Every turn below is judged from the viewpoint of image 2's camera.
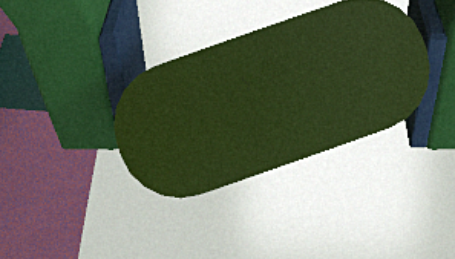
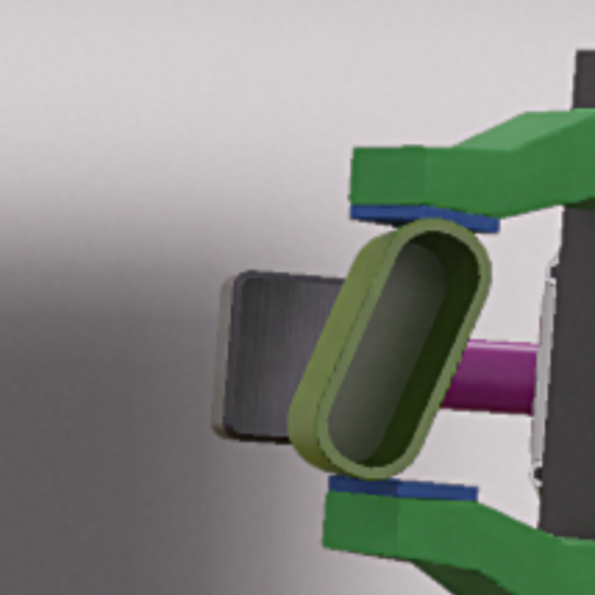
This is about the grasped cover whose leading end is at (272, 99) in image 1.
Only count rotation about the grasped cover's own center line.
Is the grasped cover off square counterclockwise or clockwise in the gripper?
clockwise
